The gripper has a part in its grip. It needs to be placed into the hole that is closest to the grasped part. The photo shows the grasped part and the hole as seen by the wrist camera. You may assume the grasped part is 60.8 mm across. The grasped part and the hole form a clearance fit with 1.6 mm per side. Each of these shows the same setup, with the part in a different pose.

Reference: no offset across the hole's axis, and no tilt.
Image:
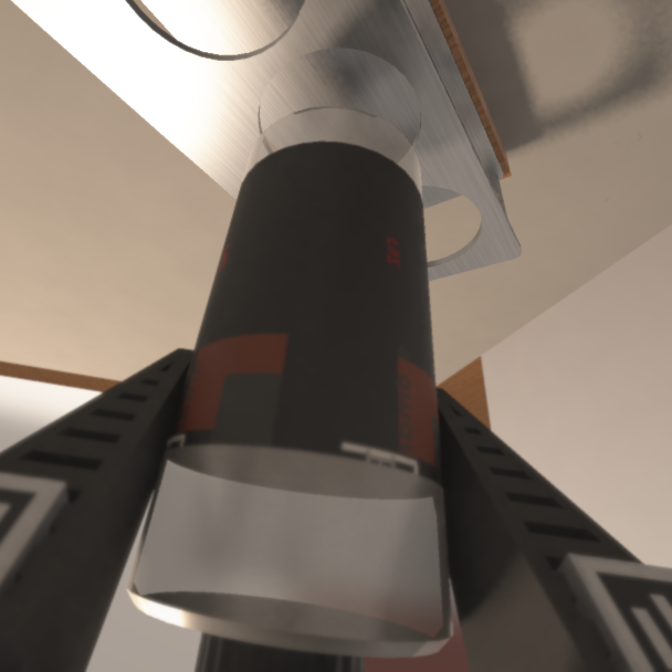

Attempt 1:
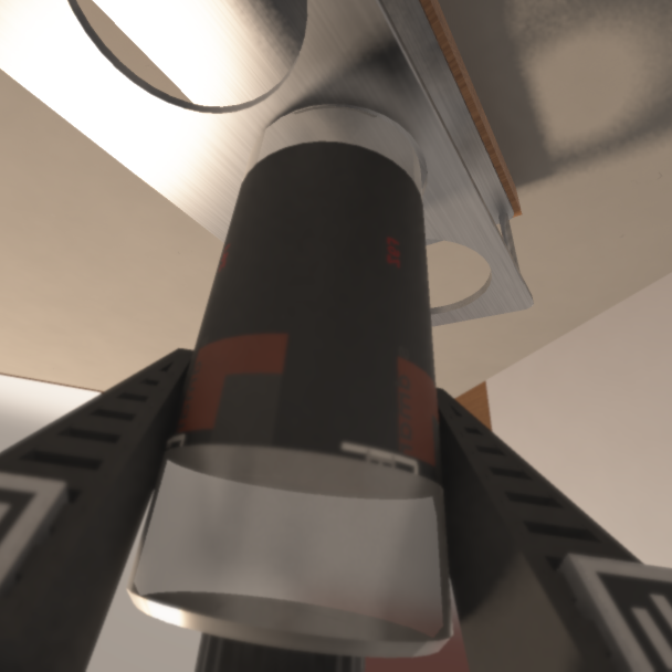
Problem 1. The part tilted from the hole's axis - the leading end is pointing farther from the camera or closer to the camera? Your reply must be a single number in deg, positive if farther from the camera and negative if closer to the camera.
0

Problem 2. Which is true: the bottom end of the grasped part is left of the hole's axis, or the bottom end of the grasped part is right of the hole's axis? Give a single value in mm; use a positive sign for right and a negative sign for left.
-1.4

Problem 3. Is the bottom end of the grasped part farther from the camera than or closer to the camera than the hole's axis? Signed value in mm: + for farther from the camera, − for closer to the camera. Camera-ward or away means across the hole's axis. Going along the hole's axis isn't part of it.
-2.5

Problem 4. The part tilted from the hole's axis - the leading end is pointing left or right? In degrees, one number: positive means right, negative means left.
-1
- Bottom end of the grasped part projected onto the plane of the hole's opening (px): [332, 178]
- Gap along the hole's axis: 0.5 mm

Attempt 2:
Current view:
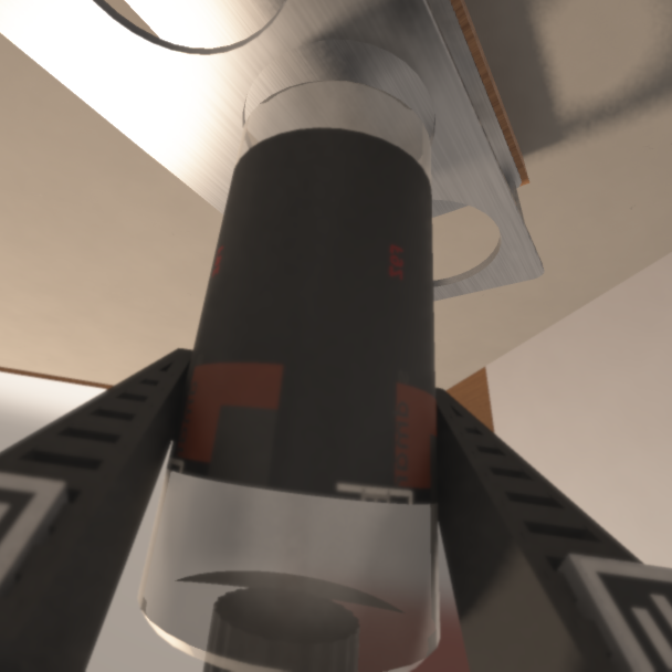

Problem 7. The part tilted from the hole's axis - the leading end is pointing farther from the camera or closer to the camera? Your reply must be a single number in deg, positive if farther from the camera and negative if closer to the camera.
-9

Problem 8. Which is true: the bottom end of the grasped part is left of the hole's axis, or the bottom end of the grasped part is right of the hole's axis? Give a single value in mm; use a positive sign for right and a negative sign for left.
-0.1

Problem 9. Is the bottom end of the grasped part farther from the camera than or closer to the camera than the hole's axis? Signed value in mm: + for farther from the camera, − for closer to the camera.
0.7
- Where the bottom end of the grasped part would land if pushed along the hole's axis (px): [335, 138]
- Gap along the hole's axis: 7.6 mm

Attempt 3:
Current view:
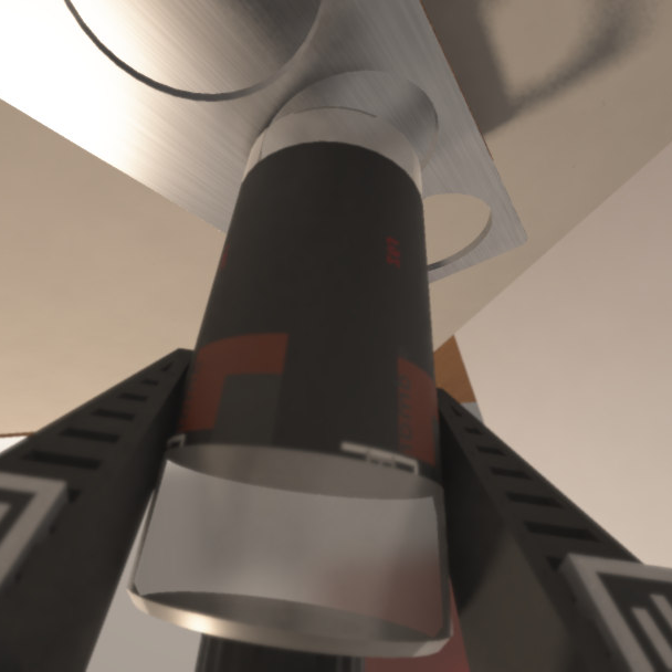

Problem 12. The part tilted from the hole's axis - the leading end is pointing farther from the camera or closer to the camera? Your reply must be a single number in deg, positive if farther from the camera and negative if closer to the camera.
5

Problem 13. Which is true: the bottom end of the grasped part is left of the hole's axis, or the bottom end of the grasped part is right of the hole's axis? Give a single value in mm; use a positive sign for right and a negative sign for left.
-8.0

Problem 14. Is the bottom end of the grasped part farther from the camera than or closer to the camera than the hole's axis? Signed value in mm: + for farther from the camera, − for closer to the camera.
1.2

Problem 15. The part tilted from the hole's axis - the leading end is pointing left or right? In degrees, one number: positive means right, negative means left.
12
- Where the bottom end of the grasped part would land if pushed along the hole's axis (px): [328, 163]
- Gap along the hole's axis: 8.3 mm

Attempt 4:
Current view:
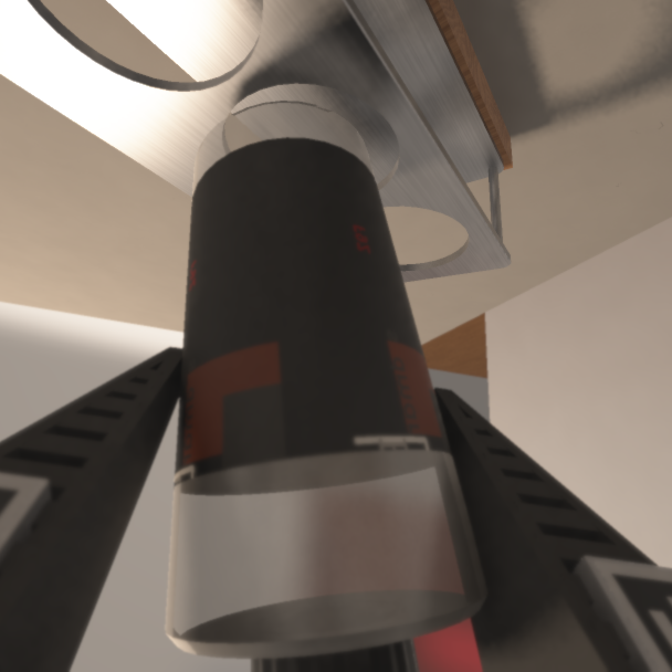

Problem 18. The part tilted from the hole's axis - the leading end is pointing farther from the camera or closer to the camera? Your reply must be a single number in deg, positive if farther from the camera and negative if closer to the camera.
11

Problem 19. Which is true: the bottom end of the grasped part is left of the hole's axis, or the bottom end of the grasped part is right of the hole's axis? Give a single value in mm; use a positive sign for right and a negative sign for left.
-8.4

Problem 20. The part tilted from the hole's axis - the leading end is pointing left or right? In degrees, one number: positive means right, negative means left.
-12
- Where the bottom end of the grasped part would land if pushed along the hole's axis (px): [286, 153]
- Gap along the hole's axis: 9.4 mm

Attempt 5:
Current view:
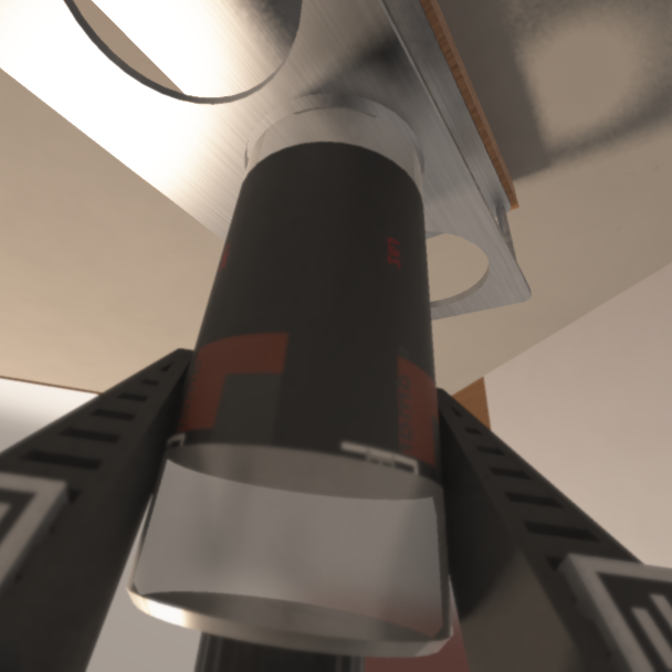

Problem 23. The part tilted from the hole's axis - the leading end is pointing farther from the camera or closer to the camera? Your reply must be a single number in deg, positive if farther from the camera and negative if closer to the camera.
0

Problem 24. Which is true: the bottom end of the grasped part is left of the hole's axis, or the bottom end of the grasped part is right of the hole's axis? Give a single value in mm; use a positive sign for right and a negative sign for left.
0.4

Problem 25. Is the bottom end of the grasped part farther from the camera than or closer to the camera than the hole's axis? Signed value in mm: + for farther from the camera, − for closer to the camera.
0.2

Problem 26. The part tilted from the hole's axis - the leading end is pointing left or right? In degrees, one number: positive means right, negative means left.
0
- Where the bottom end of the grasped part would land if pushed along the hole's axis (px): [333, 176]
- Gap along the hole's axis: 1.9 mm

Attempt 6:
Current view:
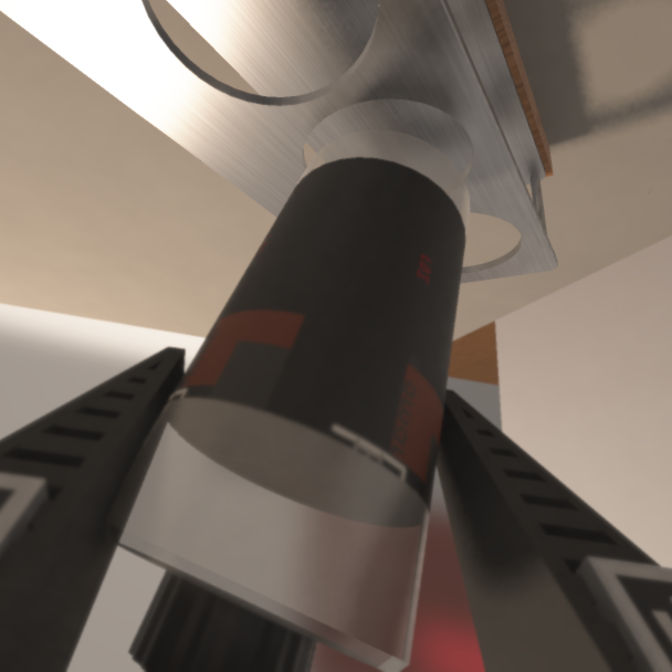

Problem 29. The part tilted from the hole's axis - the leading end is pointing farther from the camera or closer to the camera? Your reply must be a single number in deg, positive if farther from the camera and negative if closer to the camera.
17

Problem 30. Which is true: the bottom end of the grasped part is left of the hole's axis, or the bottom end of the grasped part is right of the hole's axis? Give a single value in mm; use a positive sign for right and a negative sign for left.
0.0

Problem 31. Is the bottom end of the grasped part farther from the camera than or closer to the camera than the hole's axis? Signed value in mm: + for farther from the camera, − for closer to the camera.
-0.1

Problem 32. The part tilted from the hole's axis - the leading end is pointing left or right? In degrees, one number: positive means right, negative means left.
10
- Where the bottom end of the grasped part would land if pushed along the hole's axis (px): [384, 165]
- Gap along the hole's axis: 17.7 mm

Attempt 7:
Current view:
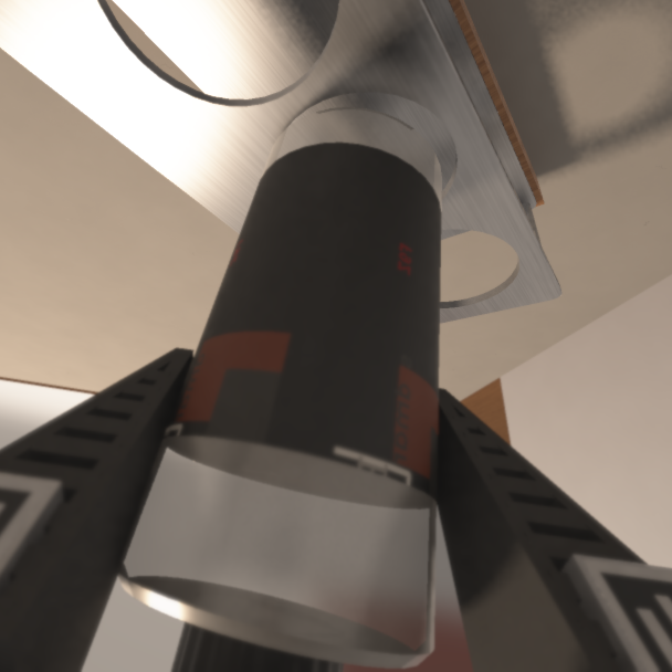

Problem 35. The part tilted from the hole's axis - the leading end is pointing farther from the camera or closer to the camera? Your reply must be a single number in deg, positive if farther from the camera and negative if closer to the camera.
0

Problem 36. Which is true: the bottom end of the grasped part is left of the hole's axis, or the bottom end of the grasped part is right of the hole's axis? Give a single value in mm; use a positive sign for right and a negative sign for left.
-3.6

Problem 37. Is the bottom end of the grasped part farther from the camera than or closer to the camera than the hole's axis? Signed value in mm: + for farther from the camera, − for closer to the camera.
0.2

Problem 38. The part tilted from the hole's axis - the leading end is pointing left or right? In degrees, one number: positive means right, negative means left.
5
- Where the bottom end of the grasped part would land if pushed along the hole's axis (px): [352, 175]
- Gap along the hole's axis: 2.9 mm
